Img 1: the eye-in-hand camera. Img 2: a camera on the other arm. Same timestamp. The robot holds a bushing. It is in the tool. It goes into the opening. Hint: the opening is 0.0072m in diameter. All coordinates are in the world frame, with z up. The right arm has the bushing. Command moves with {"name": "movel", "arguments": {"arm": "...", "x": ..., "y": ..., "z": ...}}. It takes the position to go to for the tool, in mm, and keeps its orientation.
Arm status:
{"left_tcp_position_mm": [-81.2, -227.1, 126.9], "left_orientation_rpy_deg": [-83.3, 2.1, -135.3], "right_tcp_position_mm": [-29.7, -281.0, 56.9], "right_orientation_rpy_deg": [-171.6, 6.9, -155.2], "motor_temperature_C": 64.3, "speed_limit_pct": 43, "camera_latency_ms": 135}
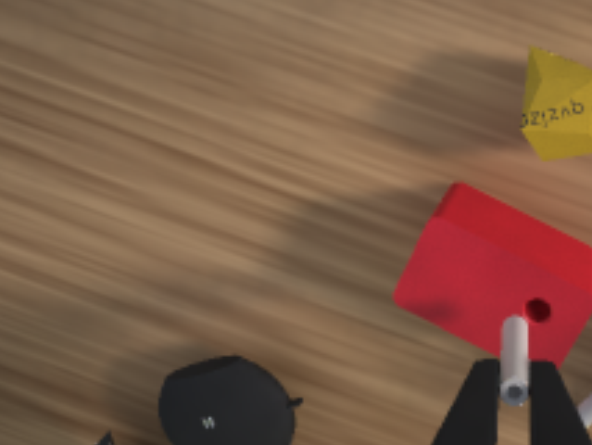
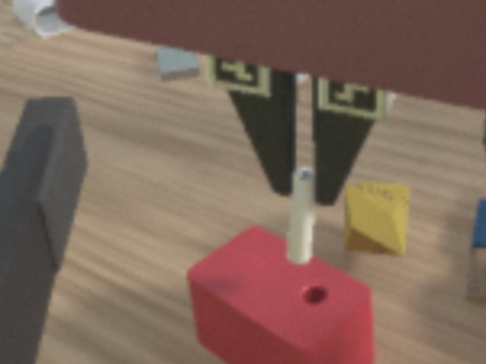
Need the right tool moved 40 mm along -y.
{"name": "movel", "arguments": {"arm": "right", "x": -29.7, "y": -321.0, "z": 56.9}}
